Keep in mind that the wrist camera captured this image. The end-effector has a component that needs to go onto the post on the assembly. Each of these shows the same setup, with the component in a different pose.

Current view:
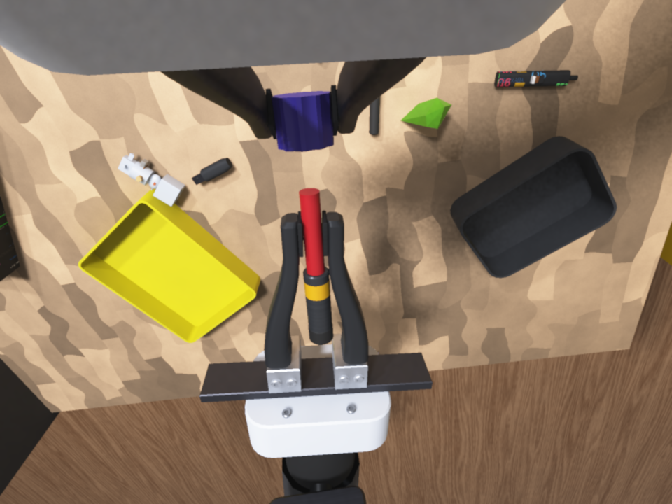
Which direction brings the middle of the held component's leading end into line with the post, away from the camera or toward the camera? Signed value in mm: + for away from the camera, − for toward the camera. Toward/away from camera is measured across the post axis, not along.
-2
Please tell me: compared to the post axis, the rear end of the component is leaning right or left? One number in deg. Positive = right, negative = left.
-1.1
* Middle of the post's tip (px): (309, 191)
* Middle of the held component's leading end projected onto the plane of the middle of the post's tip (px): (310, 190)
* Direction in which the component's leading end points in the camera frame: [0.07, 0.88, 0.47]

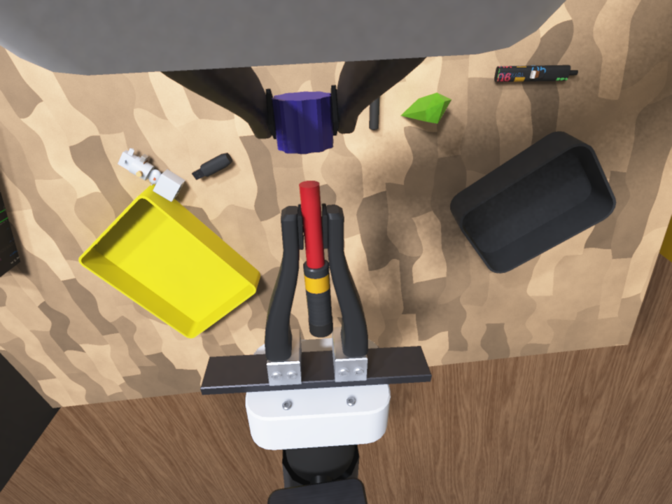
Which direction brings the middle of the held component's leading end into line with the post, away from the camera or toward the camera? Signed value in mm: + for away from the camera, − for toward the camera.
0
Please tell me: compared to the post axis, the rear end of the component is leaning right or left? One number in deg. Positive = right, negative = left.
0.0
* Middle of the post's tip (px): (309, 184)
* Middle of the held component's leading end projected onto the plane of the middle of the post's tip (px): (309, 184)
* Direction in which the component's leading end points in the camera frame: [0.04, 0.85, 0.52]

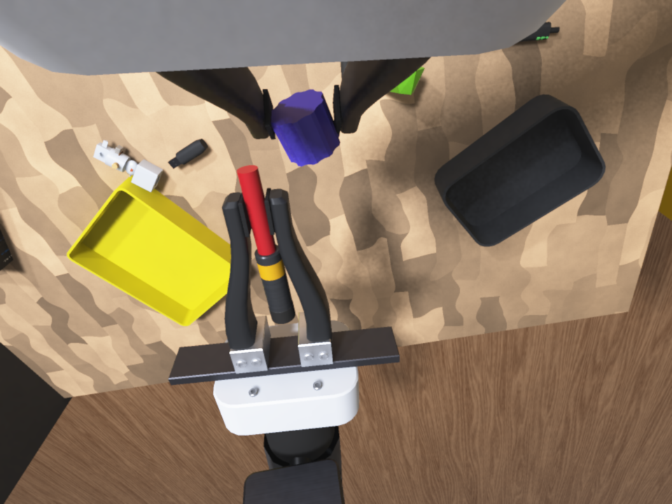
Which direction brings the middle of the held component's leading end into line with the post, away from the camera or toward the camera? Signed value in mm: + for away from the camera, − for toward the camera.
0
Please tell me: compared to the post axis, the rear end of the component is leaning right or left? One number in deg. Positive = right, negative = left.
-16.8
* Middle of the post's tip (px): (247, 169)
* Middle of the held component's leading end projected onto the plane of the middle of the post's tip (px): (316, 157)
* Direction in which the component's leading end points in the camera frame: [0.34, 0.60, 0.72]

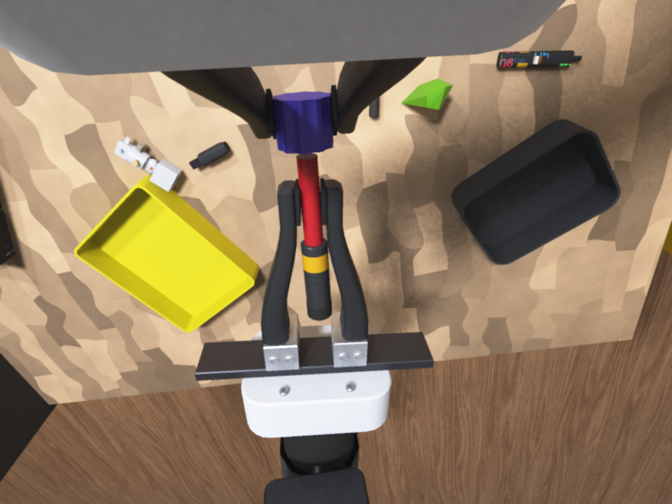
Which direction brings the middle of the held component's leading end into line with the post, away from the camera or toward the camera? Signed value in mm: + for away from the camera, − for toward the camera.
0
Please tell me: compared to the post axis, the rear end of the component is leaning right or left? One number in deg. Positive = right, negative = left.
0.0
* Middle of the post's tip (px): (306, 156)
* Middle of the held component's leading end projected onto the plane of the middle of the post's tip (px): (306, 156)
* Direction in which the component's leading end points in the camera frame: [0.04, 0.85, 0.52]

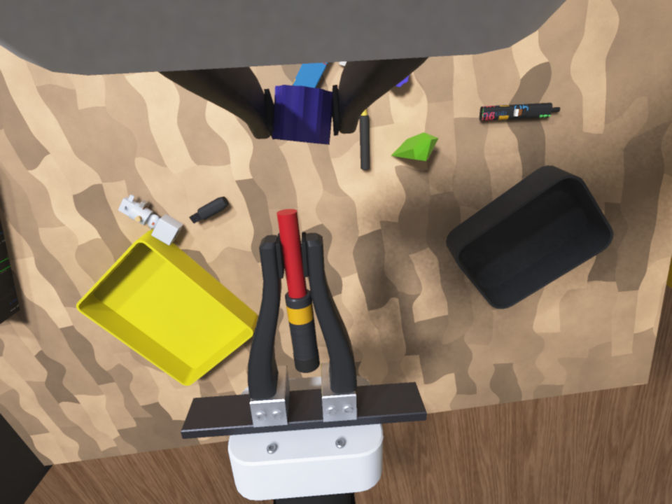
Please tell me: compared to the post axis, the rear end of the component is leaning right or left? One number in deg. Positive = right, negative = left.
10.9
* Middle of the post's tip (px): (286, 211)
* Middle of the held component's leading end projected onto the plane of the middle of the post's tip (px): (309, 210)
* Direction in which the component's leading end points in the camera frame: [-0.10, 0.95, 0.29]

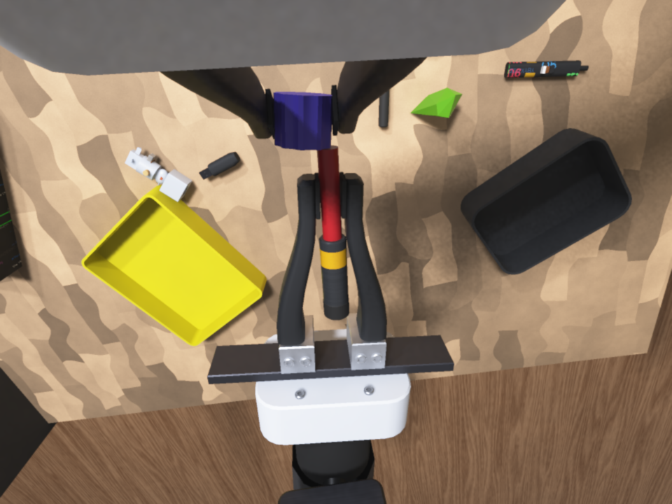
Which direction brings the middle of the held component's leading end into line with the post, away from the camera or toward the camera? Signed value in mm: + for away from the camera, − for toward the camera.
1
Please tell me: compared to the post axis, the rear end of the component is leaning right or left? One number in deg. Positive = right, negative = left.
5.6
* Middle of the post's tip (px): (327, 147)
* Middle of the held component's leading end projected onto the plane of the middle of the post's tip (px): (303, 149)
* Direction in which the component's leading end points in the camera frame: [-0.05, 0.90, 0.44]

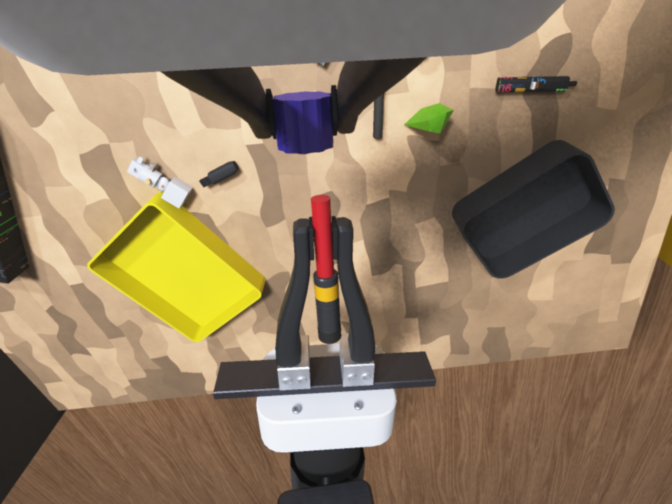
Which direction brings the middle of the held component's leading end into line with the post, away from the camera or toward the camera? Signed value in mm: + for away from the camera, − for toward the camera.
4
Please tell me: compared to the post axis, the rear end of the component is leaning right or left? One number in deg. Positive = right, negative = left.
0.0
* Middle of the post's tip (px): (320, 198)
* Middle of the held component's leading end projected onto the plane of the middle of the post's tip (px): (310, 202)
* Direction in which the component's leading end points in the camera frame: [0.04, 0.85, 0.52]

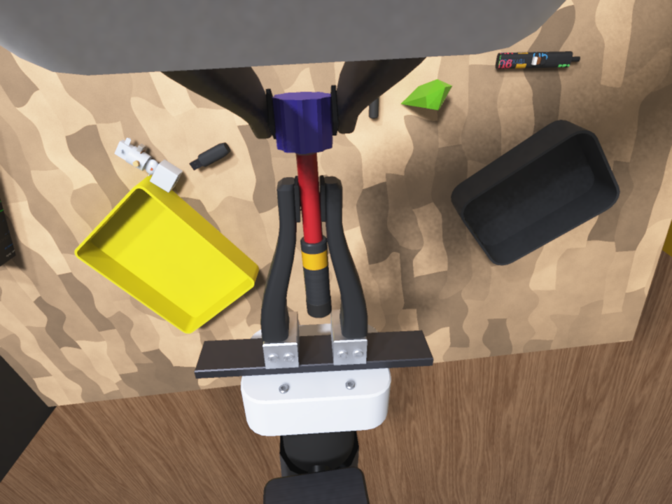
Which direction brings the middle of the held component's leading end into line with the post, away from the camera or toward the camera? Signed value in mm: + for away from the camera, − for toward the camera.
2
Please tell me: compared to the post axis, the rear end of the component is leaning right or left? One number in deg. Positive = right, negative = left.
1.4
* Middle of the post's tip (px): (306, 152)
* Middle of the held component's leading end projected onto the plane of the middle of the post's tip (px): (305, 153)
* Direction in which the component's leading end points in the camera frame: [0.02, 0.86, 0.51]
